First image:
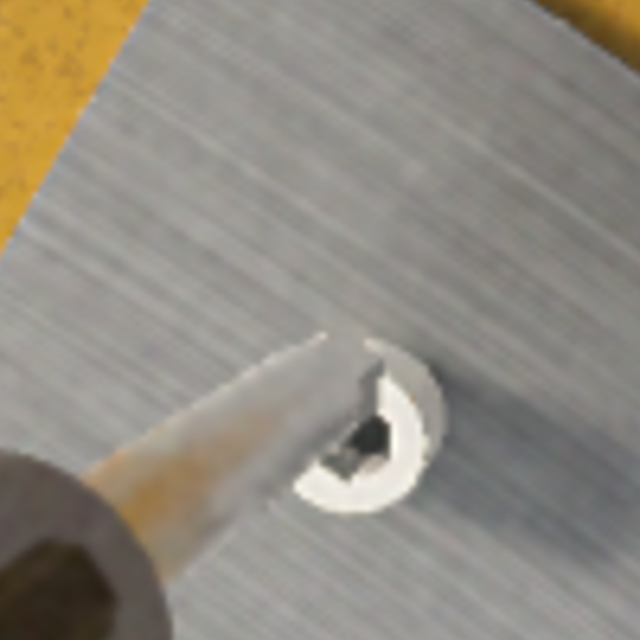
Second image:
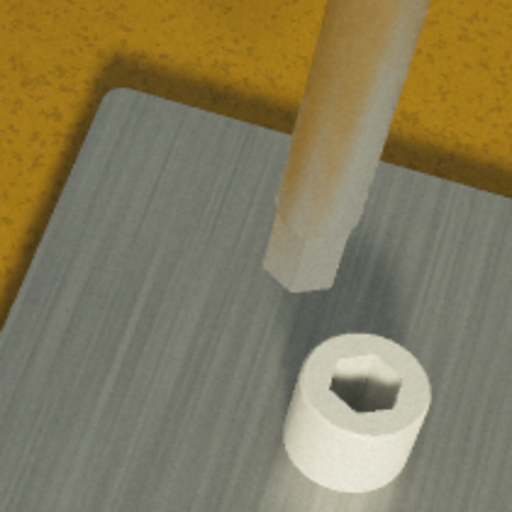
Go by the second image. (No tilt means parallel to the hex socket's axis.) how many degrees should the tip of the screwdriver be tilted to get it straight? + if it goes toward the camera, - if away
+3°

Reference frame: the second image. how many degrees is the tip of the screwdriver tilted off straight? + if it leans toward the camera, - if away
-3°

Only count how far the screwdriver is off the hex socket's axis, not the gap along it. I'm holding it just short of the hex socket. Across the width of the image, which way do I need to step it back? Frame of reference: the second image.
To the right.

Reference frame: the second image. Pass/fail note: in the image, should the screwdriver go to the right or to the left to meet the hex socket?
To the right
